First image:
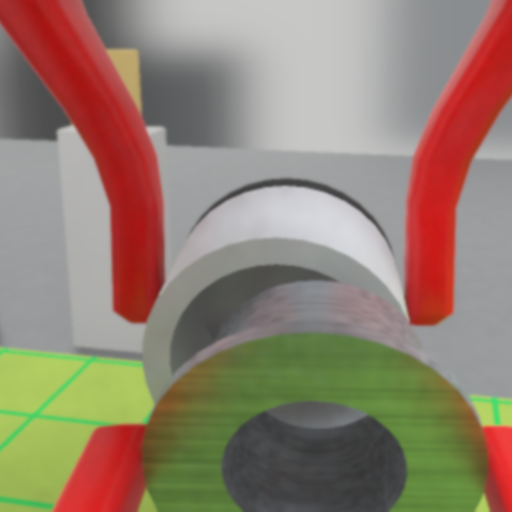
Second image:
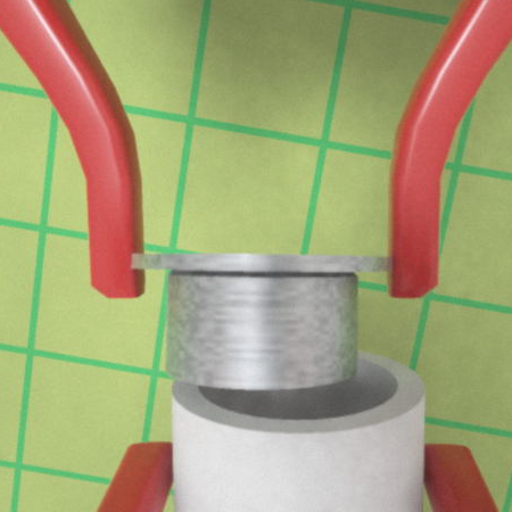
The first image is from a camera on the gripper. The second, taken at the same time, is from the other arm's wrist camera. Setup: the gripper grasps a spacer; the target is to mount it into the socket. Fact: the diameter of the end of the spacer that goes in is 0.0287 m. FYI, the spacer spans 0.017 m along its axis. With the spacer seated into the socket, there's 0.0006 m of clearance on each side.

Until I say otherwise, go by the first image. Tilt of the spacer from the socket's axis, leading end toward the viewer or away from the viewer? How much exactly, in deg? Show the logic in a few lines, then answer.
Leading end at (317, 370)
10 mm back along its center line: (315, 426)
If it were straight, that would be at (316, 418)
The difference has a component of 8.6 px away from the viewer
At about 6.99 px/mm, that's 8.6 / 6.99 = 1.2 mm
Its rear end leans asin(1.2 / 10) = 7° that way, so its leading end points toward the viewer
=> 7 deg toward

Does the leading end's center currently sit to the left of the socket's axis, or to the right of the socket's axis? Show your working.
Leading end at (317, 370), socket at (278, 363)
Gap along the axis ≈ 1.9 mm
Pushed straight in, it lands at (317, 362)
Its miss has a component of 39.0 px to the right
Scale that way ≈ 7.28 px/mm
Offset = 39.0 / 7.28 = 5.4 mm
=> right

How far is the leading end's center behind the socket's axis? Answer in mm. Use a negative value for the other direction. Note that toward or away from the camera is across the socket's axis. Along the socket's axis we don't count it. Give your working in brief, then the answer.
The first image: leading end at (317, 370), socket at (278, 363)
The second image: leading end at (262, 367), socket at (298, 379)
Let g be the gap along the axis, d the offset away from the first image's camera, and s the offset to the right in the first image
s ≈ 5.4 mm
In the first image it looks 0.3 mm out along the axis: 0.55 g + 0.83 d - 0.04 s = 0.3
In the second image it looks 1.7 mm out along the axis: 0.94 g + 0.33 d + 0.02 s = 1.7
Solving: g = 1.9 mm, d = -0.7 mm
=> -0.7

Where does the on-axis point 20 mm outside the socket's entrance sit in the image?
(266, 468)

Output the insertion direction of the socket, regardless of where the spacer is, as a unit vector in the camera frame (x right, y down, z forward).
[0.01, -0.29, 0.96]

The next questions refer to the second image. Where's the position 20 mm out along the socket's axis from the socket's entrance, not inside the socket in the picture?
(297, 248)

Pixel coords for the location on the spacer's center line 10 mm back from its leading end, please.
(263, 300)

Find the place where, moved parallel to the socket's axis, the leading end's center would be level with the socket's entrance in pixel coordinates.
(262, 379)
